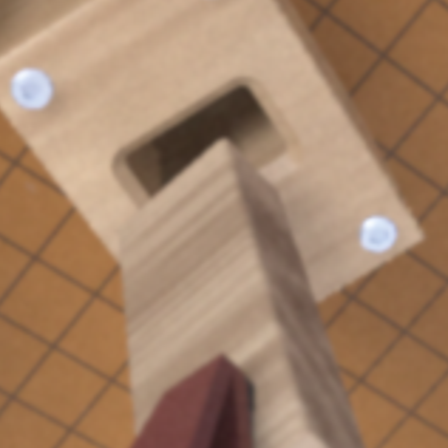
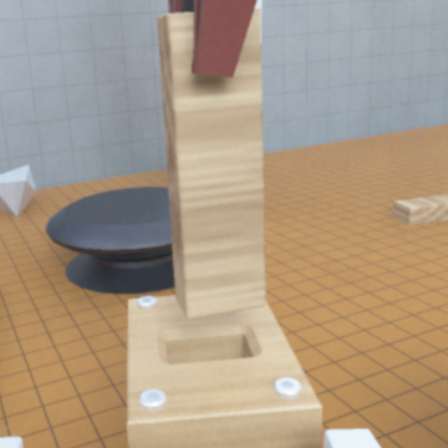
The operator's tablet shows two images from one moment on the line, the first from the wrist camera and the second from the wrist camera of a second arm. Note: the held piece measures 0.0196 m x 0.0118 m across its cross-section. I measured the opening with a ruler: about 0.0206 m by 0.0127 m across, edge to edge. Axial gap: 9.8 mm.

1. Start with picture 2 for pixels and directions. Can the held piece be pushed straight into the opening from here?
No. Twist the held piece 10° clockwise, as seen from its back end. Shift the held piece 3 mm left and 2 mm towards the camera. Then slide it straight in.
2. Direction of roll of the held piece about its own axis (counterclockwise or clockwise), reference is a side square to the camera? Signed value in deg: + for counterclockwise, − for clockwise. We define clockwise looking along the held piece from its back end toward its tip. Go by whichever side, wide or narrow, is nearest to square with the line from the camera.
17
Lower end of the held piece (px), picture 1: (198, 211)
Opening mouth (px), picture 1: (208, 159)
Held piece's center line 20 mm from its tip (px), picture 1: (213, 282)
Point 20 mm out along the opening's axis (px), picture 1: (223, 222)
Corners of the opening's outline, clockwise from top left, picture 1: (121, 163), (247, 85), (293, 156), (171, 231)
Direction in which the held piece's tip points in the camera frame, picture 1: [-0.13, -0.42, 0.90]
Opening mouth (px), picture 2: (207, 342)
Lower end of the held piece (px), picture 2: (219, 302)
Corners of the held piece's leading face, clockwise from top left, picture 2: (175, 298), (249, 287), (267, 306), (187, 319)
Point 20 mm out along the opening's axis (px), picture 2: (203, 267)
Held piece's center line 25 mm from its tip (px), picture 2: (215, 204)
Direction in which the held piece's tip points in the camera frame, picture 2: [0.07, 0.96, 0.28]
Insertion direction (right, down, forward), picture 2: [0.07, 0.96, 0.28]
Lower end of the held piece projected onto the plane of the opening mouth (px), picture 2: (221, 338)
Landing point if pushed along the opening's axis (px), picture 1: (192, 181)
